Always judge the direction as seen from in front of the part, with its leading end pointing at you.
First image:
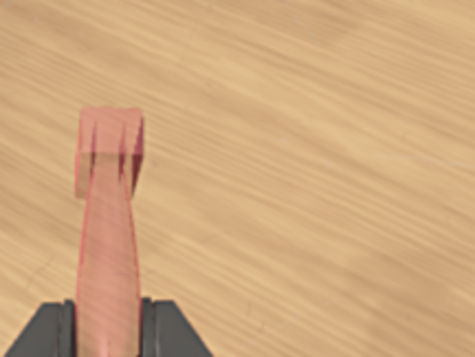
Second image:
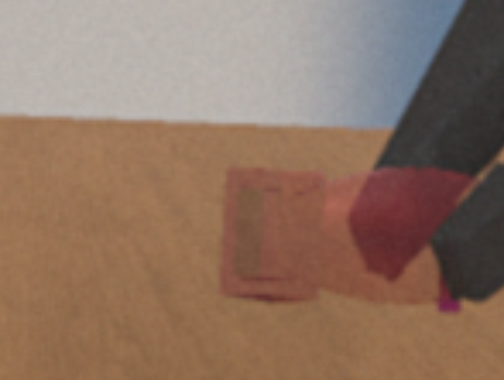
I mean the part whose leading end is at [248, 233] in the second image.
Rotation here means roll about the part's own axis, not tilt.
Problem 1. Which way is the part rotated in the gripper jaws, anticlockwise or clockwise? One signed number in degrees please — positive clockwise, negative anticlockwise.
-7
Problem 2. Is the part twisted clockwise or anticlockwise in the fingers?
anticlockwise
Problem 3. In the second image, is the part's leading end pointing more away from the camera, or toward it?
toward
